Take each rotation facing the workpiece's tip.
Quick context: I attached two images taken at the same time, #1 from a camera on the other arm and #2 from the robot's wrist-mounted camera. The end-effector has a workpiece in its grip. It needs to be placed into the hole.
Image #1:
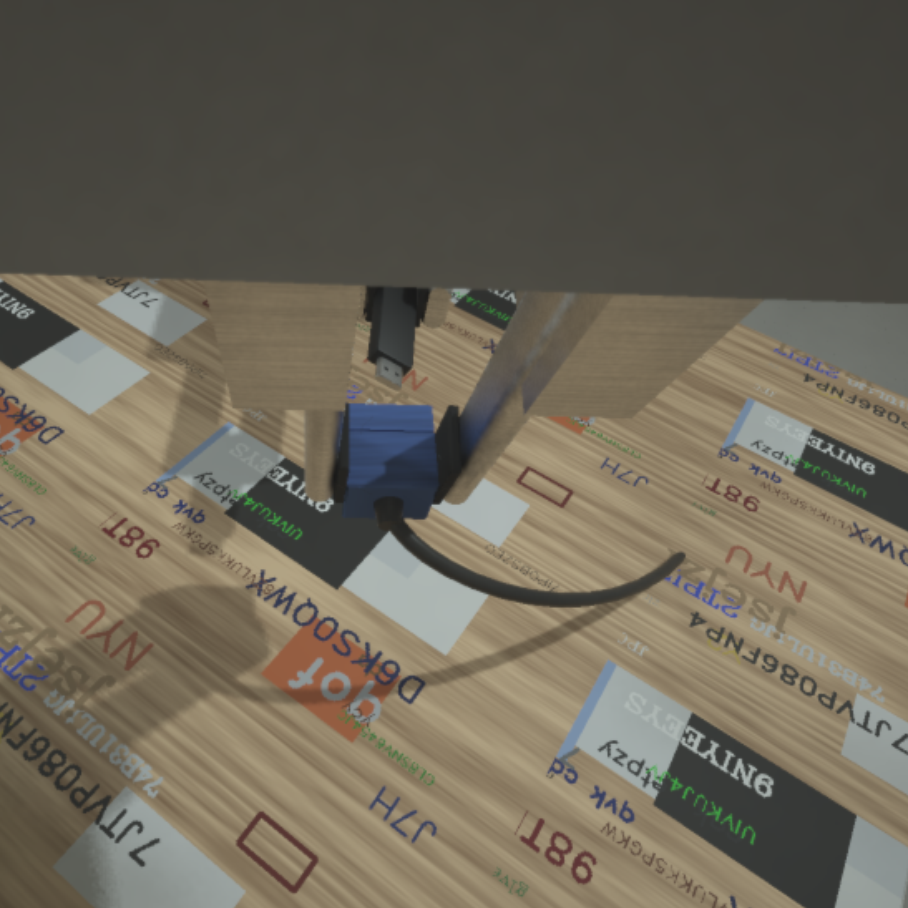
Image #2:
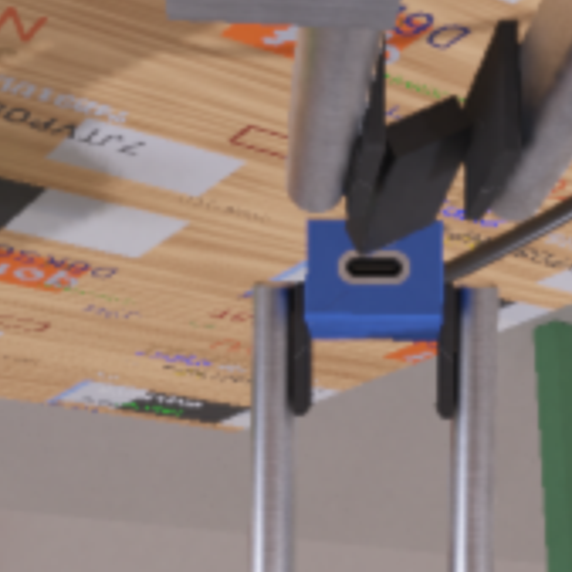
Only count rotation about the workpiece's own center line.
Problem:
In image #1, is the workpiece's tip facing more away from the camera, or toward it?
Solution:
toward
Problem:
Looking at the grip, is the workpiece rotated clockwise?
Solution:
yes
